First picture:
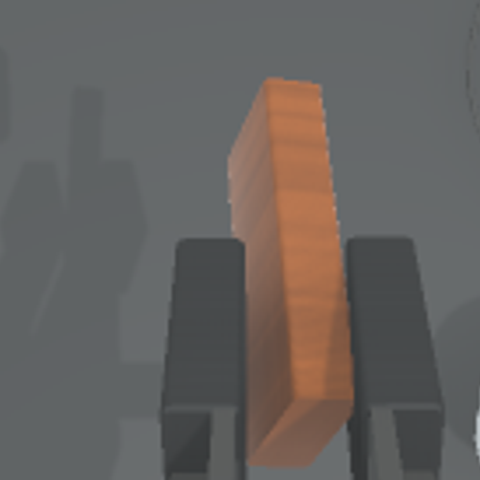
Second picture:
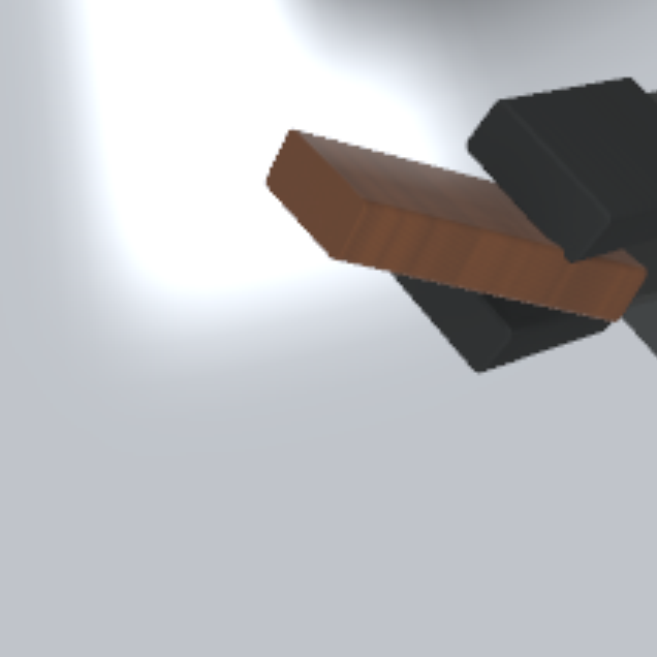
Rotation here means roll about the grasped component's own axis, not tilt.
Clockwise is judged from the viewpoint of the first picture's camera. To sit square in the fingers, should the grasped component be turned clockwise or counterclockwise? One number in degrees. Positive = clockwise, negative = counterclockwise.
-17
